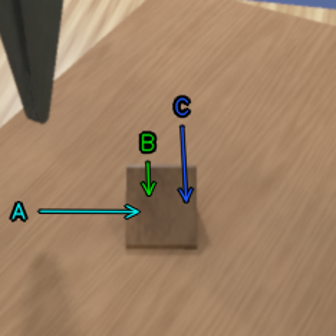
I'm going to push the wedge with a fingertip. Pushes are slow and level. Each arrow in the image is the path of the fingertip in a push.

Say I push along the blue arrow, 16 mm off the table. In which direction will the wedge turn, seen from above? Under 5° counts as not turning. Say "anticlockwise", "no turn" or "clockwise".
clockwise

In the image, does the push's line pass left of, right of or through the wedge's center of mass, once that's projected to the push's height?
Right of it

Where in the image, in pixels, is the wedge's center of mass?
(161, 205)

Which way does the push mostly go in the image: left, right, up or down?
down
